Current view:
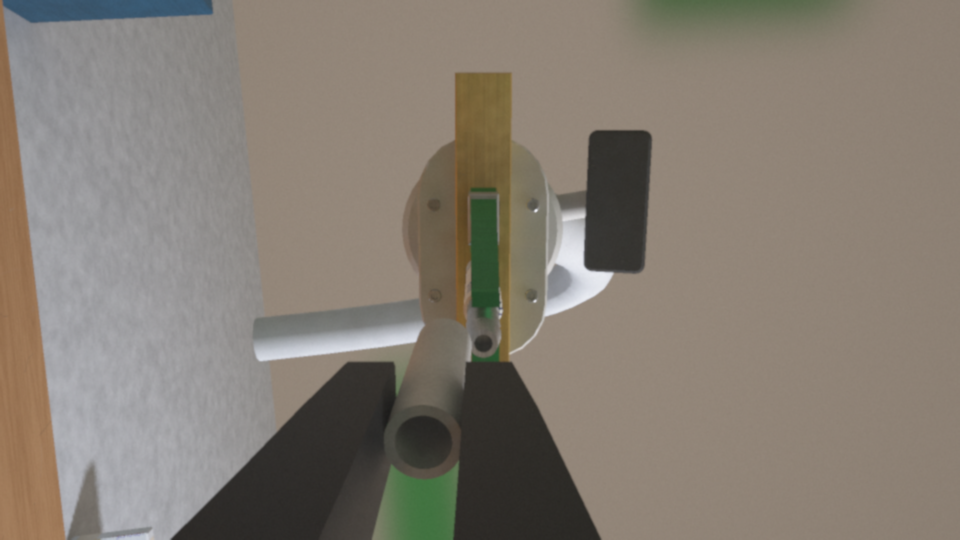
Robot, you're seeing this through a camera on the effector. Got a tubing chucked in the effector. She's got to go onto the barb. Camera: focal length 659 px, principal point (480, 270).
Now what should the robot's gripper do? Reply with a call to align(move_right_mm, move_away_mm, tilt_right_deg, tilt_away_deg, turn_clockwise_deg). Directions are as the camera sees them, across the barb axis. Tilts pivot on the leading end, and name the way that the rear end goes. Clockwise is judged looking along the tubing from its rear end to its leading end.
align(7.8, -0.7, 1, 0, 0)
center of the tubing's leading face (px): (444, 344)
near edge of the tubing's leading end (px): (446, 317)
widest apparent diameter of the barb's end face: 29 px
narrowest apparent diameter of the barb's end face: 28 px
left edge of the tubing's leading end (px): (416, 342)
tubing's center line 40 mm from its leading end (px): (425, 434)
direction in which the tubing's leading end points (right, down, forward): [0.01, -0.20, 0.98]
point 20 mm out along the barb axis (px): (484, 380)
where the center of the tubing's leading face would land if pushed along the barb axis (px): (444, 343)
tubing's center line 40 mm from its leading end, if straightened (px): (428, 434)
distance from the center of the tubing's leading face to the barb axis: 7.8 mm
